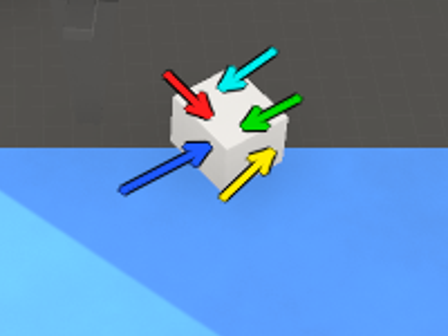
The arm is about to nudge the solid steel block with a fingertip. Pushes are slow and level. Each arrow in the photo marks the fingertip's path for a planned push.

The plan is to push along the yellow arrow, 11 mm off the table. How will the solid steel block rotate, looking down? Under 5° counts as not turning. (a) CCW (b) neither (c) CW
a
